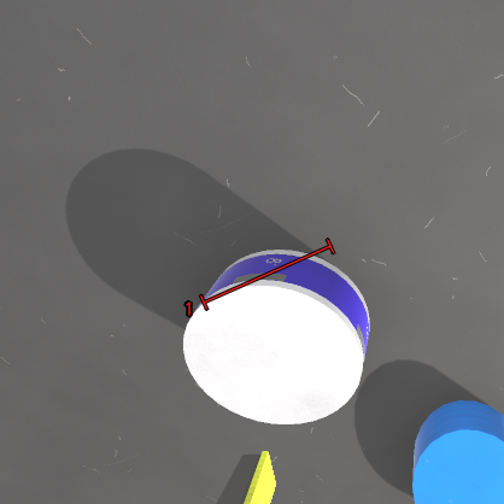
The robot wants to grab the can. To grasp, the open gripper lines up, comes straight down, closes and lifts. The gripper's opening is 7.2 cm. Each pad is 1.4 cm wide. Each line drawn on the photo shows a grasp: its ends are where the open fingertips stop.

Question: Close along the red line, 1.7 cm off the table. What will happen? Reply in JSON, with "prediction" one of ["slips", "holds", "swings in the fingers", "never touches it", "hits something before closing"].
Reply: {"prediction": "hits something before closing"}
